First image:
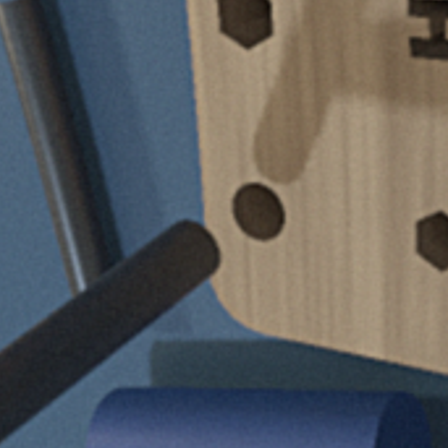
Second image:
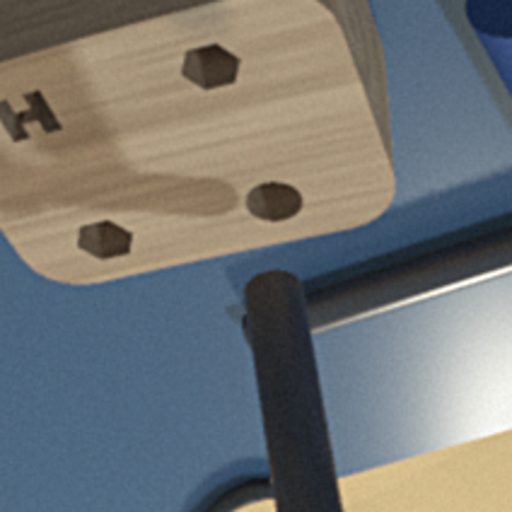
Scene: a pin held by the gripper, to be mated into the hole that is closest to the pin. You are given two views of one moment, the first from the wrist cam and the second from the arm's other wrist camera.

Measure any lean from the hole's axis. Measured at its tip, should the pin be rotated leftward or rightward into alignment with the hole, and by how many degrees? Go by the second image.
Rightward, 8°
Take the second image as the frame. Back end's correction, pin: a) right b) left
b
